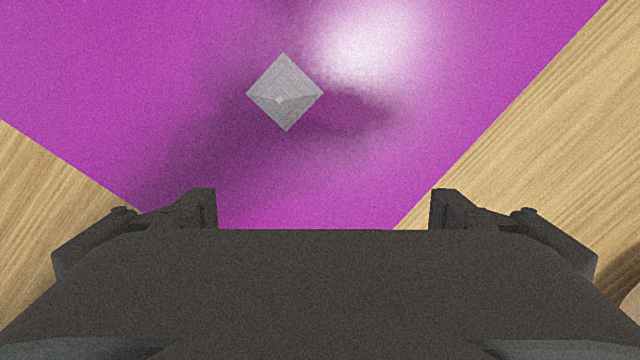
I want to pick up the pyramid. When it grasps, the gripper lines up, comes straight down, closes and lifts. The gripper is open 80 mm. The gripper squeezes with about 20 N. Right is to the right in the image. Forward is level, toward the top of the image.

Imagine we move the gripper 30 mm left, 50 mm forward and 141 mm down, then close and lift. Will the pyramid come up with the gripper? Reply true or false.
false

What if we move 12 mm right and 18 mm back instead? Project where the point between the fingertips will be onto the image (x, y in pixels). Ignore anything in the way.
[354, 258]

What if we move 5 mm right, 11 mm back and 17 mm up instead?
[337, 266]
